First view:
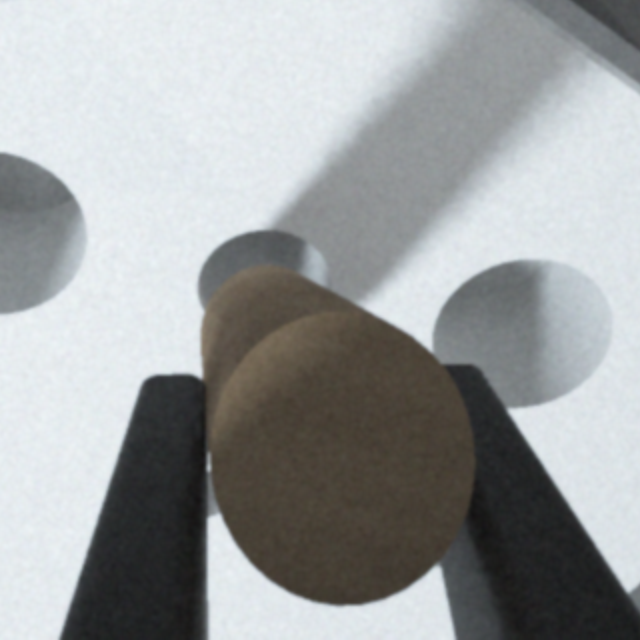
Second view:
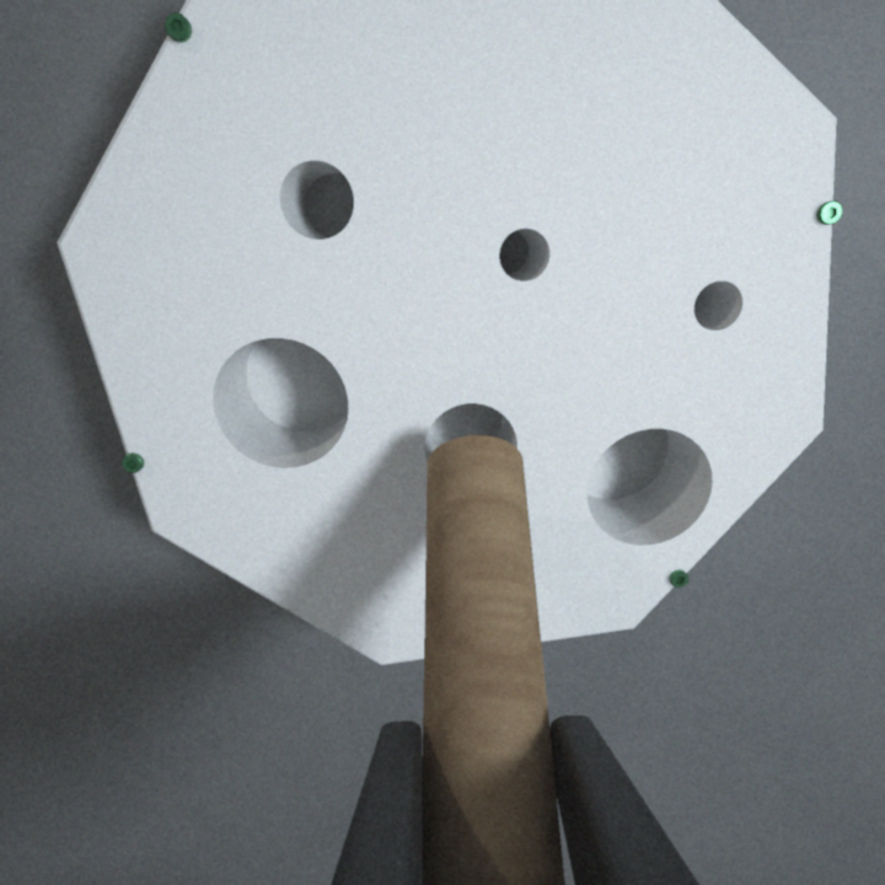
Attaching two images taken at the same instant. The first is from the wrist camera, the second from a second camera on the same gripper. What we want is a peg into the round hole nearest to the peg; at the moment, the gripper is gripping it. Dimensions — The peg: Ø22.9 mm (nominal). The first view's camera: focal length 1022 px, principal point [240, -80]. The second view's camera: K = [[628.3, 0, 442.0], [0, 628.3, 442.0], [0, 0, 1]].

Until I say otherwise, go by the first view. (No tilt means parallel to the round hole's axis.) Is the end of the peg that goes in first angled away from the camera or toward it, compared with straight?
away
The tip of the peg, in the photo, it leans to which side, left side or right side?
left
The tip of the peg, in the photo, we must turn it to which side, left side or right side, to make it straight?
right
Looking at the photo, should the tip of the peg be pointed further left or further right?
It should be pointed further right.
